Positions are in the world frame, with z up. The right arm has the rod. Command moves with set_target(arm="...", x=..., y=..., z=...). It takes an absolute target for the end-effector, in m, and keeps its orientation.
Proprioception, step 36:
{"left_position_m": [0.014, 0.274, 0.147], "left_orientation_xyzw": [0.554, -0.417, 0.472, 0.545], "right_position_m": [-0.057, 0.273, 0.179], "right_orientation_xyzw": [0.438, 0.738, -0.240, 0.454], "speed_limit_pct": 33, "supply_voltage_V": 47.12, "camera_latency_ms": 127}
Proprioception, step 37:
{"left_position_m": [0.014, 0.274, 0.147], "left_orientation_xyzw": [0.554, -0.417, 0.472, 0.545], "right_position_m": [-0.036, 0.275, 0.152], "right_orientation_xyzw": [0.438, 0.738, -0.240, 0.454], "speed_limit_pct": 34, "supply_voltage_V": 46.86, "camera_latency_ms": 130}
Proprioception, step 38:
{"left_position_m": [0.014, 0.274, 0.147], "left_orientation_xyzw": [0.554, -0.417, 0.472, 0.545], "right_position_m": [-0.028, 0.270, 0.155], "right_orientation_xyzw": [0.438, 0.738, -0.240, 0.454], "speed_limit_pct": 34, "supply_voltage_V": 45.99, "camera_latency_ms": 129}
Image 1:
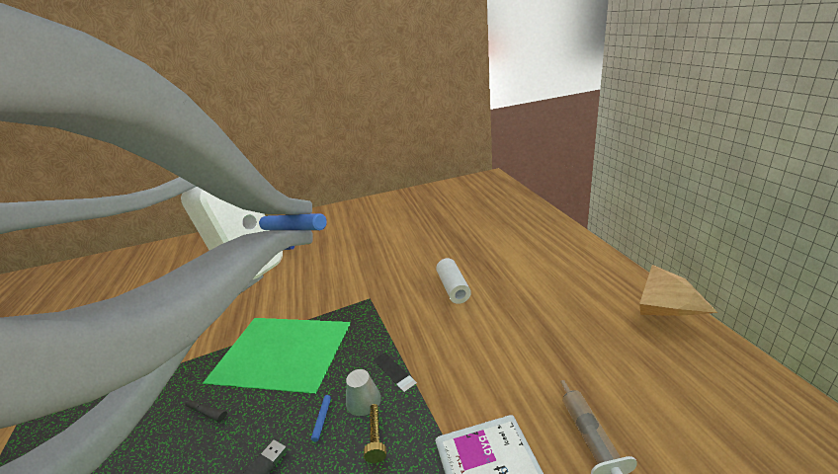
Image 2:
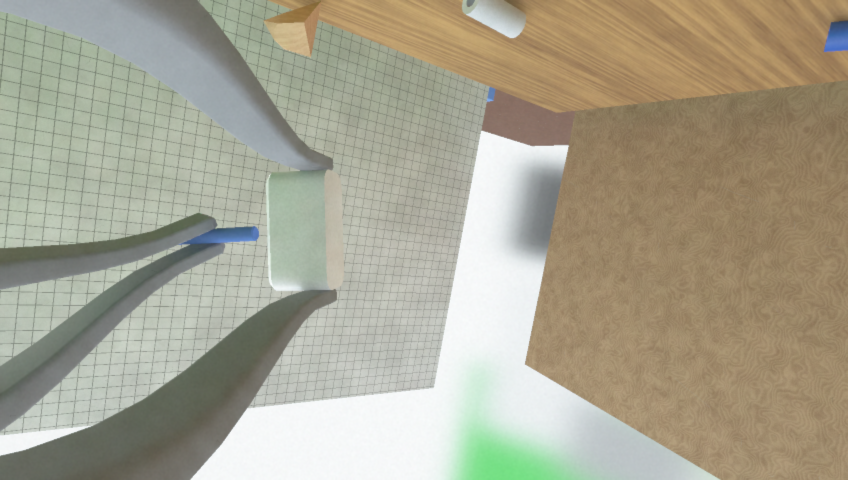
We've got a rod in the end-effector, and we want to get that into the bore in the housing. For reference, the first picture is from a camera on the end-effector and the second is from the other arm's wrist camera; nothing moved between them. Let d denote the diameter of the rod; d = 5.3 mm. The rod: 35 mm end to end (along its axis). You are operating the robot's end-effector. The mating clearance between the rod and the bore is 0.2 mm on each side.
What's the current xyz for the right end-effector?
[-0.028, 0.270, 0.155]
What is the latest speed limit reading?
34%
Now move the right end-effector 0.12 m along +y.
set_target(arm="right", x=-0.028, y=0.390, z=0.155)
